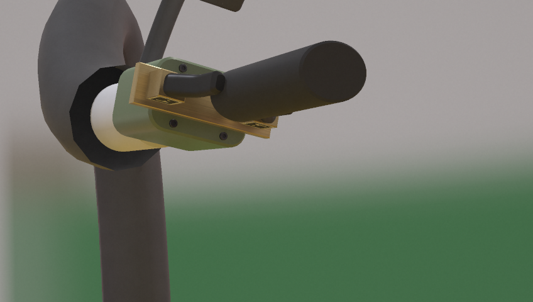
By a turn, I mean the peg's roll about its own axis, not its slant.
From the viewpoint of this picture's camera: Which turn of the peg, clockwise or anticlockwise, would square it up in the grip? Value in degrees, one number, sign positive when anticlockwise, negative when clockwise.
-17
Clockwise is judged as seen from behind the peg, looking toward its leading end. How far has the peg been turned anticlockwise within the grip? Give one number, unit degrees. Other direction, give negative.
-17
